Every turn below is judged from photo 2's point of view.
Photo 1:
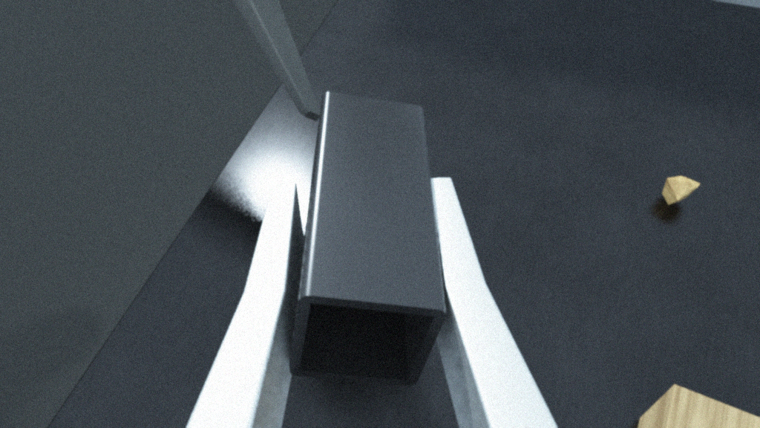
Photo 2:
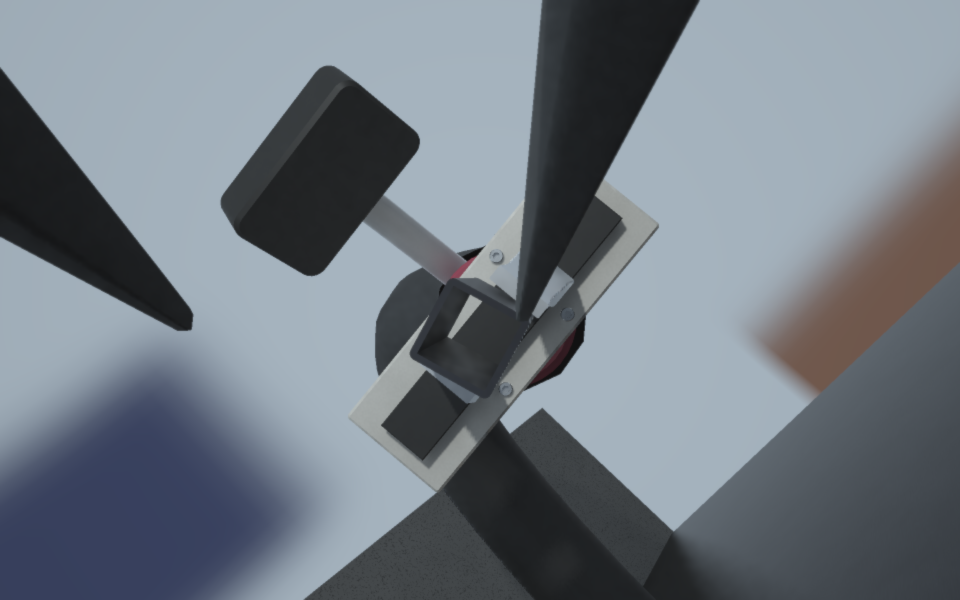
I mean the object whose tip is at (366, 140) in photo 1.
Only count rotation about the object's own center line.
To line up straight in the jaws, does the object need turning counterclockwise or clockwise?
clockwise

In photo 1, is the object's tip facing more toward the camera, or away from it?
away
